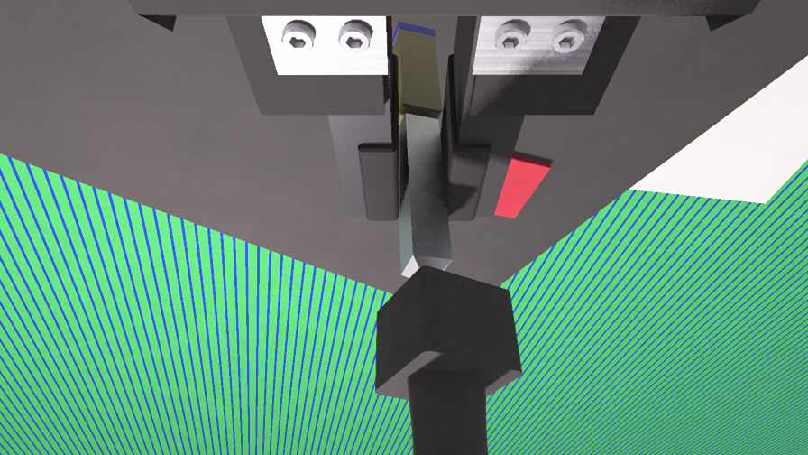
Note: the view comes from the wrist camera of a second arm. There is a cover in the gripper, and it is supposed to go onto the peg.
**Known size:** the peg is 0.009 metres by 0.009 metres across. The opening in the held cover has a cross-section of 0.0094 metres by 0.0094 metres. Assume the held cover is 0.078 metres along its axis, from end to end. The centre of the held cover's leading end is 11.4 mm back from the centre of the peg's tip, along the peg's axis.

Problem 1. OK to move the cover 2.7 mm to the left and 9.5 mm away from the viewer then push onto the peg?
Not yet. Tilt the cover's rear end 5 degrees away from the viewer, pivoting on its leading end. Twist it 11 degrees anticlockwise, as seen from its rear end. Then make that move, and push it straight on.
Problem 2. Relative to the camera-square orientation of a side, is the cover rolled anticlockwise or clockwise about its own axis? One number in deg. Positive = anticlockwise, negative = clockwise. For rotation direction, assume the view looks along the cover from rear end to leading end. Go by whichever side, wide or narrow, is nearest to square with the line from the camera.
-33
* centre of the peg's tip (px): (426, 274)
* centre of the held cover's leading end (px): (441, 301)
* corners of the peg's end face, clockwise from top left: (418, 267), (442, 270), (434, 281), (411, 279)
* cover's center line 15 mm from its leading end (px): (446, 375)
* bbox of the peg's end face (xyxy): [411, 267, 442, 281]
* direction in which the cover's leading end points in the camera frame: [-0.01, -0.78, 0.62]
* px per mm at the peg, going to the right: 4.5
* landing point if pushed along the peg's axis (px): (437, 251)
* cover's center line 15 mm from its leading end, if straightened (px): (447, 378)
